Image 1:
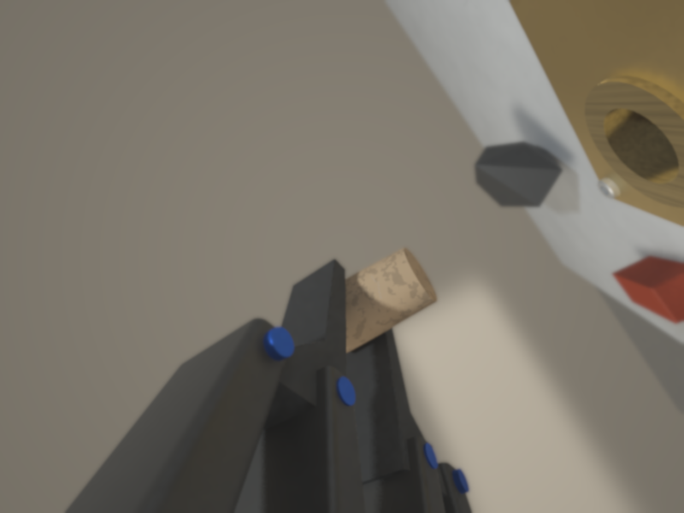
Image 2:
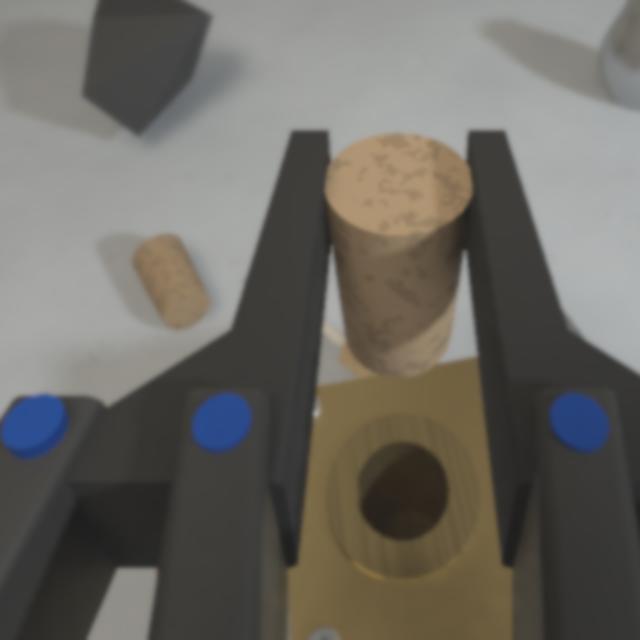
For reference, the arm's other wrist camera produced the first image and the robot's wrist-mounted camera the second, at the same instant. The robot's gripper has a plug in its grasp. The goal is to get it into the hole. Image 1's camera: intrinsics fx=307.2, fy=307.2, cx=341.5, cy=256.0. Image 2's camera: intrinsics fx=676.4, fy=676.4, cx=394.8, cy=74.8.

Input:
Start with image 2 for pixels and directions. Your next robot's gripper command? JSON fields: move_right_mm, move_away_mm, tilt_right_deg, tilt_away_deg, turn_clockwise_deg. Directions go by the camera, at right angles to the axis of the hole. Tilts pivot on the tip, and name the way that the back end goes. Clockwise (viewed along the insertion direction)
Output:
{"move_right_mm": -0.8, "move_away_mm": 0.7, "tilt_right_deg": -2, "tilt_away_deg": 0, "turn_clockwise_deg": 0}
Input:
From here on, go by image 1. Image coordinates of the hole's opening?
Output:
(637, 146)
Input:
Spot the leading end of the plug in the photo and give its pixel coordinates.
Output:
(420, 273)
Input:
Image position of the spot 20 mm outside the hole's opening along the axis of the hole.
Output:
(540, 204)
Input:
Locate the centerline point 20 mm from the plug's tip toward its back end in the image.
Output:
(358, 308)
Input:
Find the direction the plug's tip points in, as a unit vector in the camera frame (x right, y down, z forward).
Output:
[0.79, -0.51, -0.34]
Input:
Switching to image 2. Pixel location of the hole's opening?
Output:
(402, 488)
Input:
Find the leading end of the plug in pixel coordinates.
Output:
(398, 328)
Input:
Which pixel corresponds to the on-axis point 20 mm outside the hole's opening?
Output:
(399, 433)
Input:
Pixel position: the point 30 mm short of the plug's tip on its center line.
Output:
(398, 183)
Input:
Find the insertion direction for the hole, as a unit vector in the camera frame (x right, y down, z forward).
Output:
[0.04, 0.83, 0.56]
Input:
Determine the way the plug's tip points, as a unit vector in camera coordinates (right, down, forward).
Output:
[0.00, 0.83, 0.56]
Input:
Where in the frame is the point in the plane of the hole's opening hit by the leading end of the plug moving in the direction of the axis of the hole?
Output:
(406, 491)
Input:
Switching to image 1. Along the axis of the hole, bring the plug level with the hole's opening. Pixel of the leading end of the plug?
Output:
(639, 144)
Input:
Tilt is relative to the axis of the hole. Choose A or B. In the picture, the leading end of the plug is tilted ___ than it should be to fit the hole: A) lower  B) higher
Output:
A
